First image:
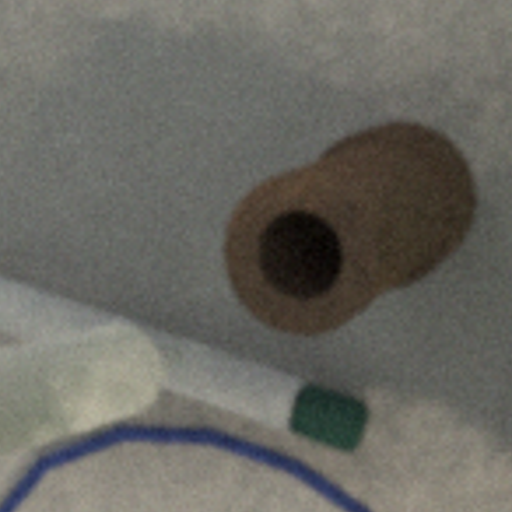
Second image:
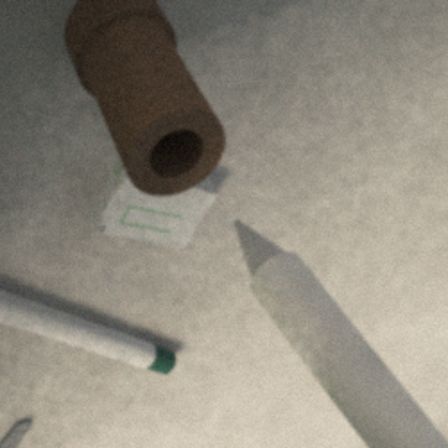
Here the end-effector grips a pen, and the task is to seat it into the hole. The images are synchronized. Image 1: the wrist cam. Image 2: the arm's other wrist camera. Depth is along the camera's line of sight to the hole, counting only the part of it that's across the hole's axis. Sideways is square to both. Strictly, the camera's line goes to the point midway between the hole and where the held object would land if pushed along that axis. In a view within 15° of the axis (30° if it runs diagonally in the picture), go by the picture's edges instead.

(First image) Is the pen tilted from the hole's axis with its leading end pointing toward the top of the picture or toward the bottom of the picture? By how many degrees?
7° down

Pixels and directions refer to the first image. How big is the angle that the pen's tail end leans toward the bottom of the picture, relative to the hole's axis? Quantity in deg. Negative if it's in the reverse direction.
-7

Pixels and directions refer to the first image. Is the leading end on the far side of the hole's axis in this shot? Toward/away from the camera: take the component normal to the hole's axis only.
yes

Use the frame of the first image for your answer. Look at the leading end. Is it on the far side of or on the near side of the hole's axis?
far side

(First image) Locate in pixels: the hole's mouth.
(299, 255)

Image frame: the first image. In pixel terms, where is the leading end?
(179, 354)

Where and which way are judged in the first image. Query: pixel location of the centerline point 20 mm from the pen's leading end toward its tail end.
(93, 377)

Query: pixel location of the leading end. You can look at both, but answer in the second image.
(236, 221)

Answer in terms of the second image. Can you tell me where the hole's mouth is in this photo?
(176, 154)

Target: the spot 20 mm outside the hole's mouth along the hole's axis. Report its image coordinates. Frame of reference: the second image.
(207, 212)

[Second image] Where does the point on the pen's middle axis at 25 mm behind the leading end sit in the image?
(311, 321)

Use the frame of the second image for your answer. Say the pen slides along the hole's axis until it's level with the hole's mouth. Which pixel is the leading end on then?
(180, 122)

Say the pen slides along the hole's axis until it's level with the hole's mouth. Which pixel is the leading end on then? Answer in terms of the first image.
(267, 300)

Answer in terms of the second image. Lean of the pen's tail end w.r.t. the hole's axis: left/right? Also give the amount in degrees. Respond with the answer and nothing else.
5° right

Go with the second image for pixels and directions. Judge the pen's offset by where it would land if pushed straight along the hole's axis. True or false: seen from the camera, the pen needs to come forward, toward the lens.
False

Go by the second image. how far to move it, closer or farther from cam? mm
farther, 7 mm
